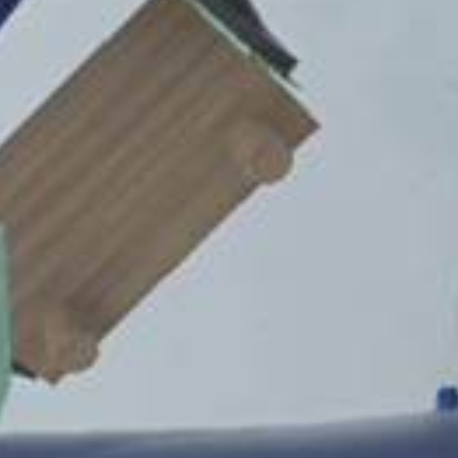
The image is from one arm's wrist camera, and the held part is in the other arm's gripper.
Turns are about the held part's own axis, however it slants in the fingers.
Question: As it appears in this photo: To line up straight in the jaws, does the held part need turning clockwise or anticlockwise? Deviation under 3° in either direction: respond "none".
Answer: anticlockwise

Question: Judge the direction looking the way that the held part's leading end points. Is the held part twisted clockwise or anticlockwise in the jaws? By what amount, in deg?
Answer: anticlockwise, 8°

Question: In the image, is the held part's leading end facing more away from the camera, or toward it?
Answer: toward

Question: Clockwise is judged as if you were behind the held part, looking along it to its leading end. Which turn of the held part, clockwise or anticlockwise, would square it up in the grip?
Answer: clockwise

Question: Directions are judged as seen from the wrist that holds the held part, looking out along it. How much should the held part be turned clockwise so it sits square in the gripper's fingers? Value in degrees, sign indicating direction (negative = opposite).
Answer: 8
